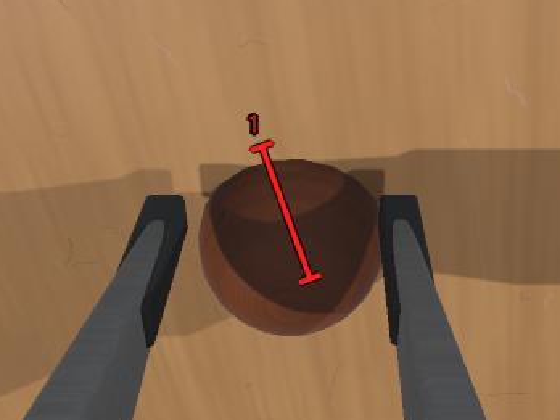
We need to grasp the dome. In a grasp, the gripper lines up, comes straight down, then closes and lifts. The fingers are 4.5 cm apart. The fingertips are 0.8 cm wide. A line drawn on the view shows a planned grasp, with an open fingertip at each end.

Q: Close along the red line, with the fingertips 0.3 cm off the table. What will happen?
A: A finger hits the dome on the way in.
